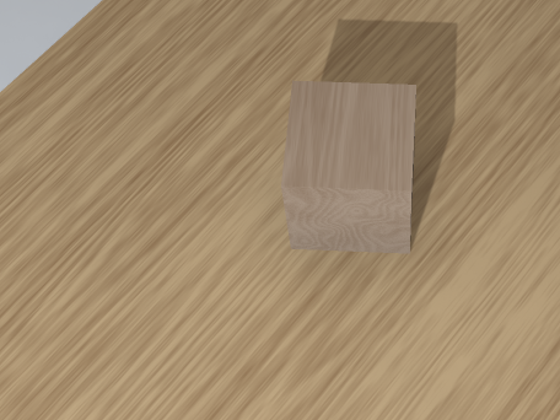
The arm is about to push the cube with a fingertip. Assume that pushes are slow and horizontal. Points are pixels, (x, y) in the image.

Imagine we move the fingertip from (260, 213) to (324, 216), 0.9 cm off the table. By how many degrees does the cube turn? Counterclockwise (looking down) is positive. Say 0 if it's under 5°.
13
